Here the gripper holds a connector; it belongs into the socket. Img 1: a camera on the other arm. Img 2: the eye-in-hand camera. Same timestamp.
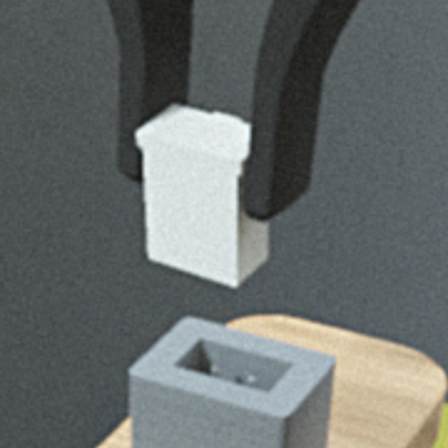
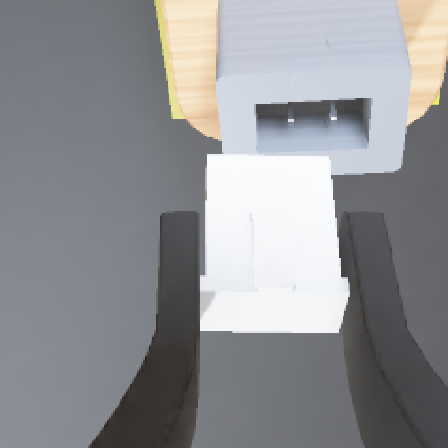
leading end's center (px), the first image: (207, 259)
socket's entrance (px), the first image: (233, 364)
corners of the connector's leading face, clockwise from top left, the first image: (149, 259), (181, 232), (267, 260), (235, 288)
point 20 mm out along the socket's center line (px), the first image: (239, 240)
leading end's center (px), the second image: (265, 176)
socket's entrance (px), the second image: (312, 126)
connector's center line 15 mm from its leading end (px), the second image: (269, 275)
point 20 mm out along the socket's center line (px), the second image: (322, 233)
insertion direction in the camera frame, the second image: [0.03, -0.77, 0.64]
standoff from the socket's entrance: 1.36 cm
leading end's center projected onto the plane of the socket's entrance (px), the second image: (263, 106)
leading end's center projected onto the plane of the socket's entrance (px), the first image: (205, 341)
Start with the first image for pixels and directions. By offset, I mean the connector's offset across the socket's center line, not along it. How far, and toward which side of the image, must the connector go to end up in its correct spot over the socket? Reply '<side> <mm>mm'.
right 4.3mm
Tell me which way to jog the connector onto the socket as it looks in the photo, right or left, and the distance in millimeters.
Right, 4.3 millimeters
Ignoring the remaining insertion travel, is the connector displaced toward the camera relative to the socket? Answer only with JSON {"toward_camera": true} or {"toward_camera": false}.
{"toward_camera": false}
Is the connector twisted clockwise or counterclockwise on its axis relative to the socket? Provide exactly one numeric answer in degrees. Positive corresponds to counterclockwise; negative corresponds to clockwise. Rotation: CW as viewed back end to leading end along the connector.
-6
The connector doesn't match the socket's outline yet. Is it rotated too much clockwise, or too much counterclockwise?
It's rotated too much clockwise.
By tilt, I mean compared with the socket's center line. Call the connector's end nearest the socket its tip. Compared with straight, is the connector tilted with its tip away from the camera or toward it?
It's tilted with its tip away from the camera.
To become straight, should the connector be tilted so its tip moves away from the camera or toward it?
It should be tilted so its tip moves toward the camera.
